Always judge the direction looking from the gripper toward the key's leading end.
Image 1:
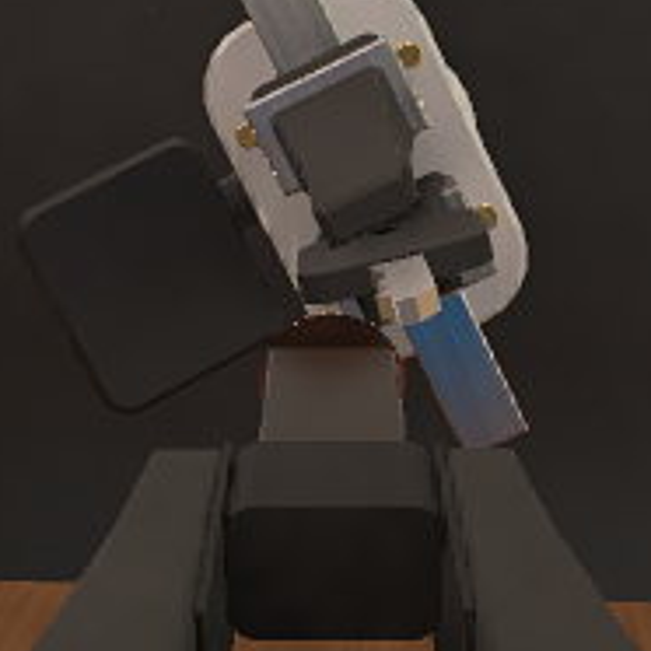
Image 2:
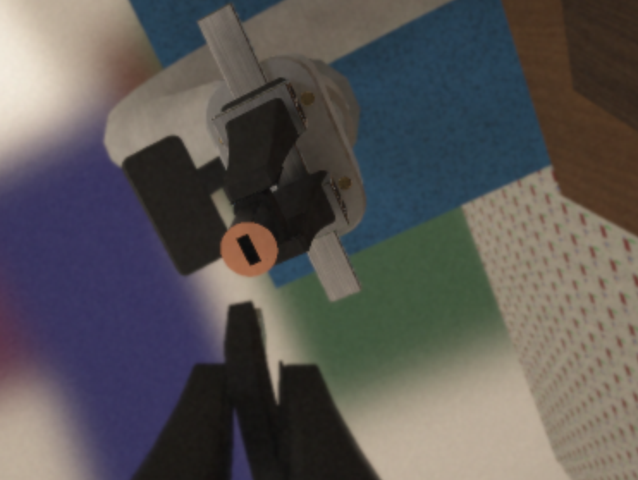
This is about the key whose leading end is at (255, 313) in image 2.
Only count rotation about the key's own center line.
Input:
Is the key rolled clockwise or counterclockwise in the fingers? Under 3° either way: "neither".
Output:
Counterclockwise

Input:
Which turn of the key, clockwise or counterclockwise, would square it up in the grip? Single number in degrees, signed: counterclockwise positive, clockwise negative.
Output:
-13
